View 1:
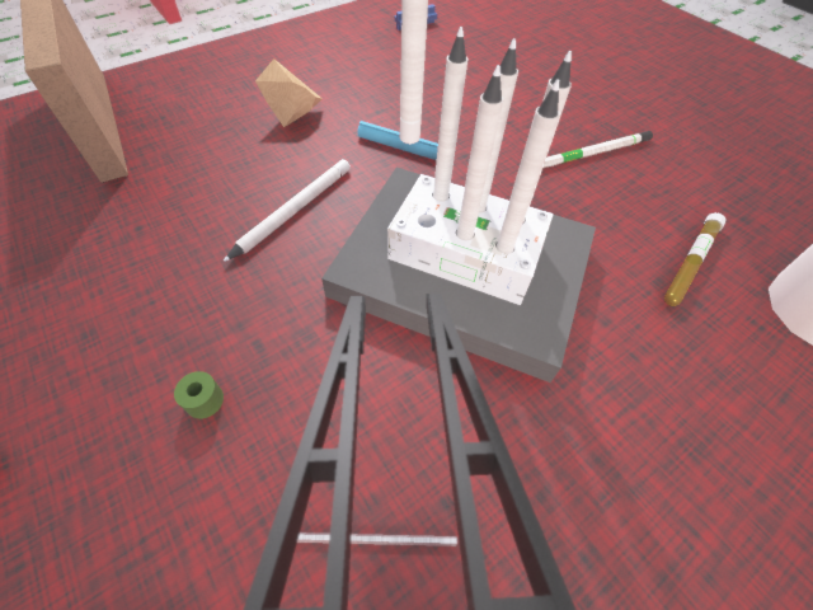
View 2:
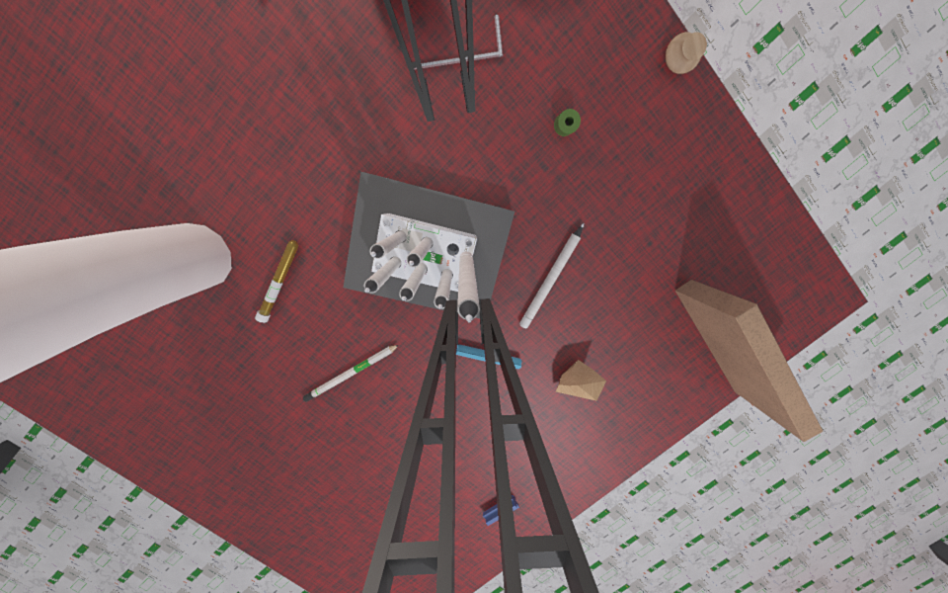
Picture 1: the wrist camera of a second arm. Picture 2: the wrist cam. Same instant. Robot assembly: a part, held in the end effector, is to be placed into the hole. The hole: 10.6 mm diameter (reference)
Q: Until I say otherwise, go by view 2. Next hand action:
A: Tilt the part's back end 2° up in the image, pivoting on its leading end. Shift the part 1.09 cm left and 0.24 cm down in the image. Then slide it straight in.
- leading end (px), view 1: [409, 139]
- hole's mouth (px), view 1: [426, 220]
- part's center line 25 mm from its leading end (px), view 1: [411, 85]
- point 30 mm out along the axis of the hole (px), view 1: [430, 178]
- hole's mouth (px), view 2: [452, 249]
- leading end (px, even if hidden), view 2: [466, 257]
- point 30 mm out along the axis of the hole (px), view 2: [451, 255]
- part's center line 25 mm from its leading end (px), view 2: [466, 265]
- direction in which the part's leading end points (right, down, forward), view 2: [-0.03, -0.31, 0.95]
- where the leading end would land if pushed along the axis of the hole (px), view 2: [465, 246]
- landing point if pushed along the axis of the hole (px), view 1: [406, 221]
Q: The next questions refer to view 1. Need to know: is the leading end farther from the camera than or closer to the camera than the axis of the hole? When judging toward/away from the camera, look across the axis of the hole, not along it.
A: closer
